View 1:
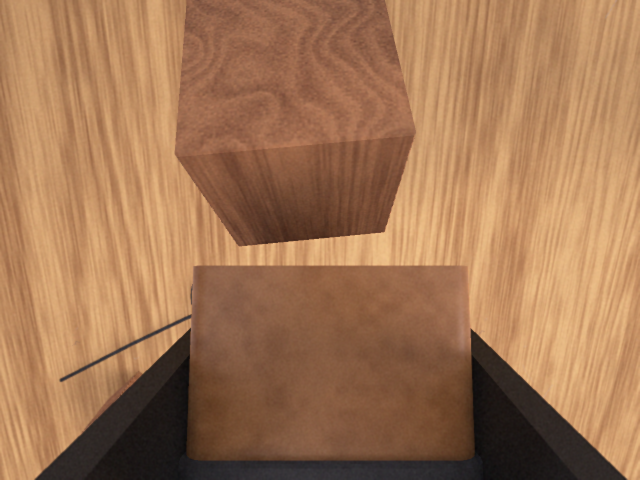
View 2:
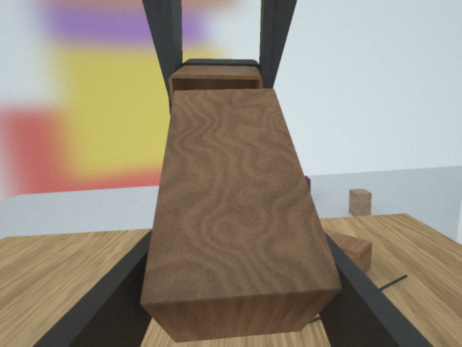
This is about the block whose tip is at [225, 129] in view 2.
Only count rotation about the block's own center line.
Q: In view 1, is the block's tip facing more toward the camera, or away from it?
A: Toward
